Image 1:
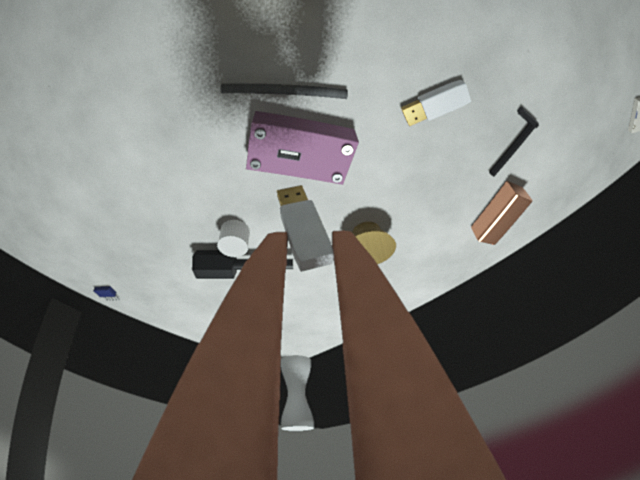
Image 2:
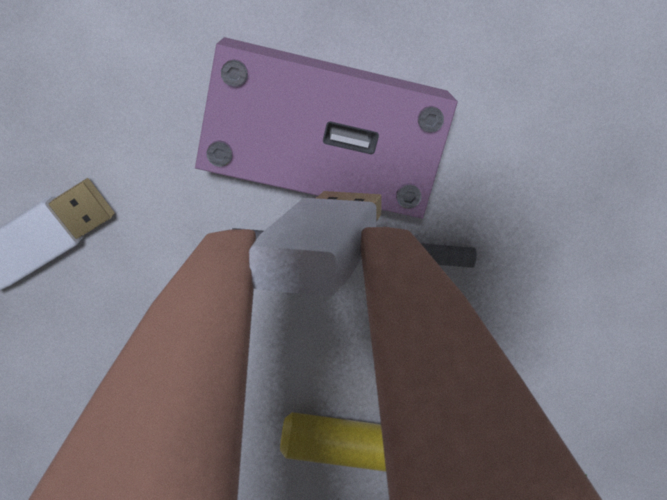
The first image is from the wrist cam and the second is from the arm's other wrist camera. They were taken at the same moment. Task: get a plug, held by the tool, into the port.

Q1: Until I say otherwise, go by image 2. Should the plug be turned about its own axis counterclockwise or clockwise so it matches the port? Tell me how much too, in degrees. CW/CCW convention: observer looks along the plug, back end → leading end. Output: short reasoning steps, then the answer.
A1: Across its leading end, its midline runs from (323, 201) to (381, 205)
Matched to the port, that would run from (323, 194) to (380, 211)
So it's rolled about 14° counterclockwise
Final answer: Clockwise, 14 degrees

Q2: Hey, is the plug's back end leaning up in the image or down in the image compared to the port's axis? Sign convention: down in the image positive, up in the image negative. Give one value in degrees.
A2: -4

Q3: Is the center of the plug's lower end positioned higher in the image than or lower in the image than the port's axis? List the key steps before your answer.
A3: Leading end at (352, 203), port at (350, 138)
Gap along the axis ≈ 38.1 mm
Pushed straight in, it lands at (345, 155)
Its miss has a component of 17.1 px down in the image
Scale that way ≈ 3.96 px/mm
Offset = 17.1 / 3.96 = 4.3 mm
Final answer: Lower

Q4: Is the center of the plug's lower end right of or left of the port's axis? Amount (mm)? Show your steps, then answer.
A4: Leading end at (352, 203), port at (350, 138)
Gap along the axis ≈ 38.1 mm
Pushed straight in, it lands at (345, 155)
Its miss has a component of 4.8 px left
Scale that way ≈ 4.04 px/mm
Offset = 4.8 / 4.04 = 1.2 mm
Final answer: Left, 1.2 mm
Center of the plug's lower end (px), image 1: (289, 190)
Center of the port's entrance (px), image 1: (289, 155)
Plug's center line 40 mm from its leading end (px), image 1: (315, 259)
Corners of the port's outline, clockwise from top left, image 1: (278, 149), (301, 153), (299, 160), (277, 157)
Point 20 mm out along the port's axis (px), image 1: (288, 175)
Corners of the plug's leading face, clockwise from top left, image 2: (323, 190), (381, 194), (381, 215), (323, 212)
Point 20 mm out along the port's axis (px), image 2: (354, 158)
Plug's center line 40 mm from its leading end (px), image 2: (294, 267)
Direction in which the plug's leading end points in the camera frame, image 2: [0.24, -0.30, 0.92]
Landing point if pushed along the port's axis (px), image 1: (290, 148)
